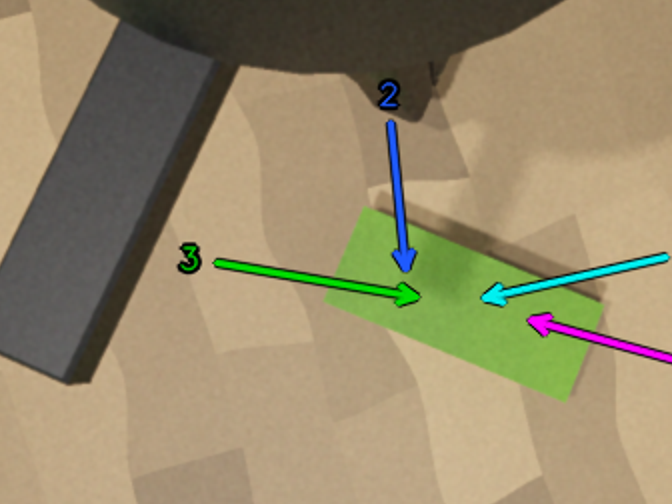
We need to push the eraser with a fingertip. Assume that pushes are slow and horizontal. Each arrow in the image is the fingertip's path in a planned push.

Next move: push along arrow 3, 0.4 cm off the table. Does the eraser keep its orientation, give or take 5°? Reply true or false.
true
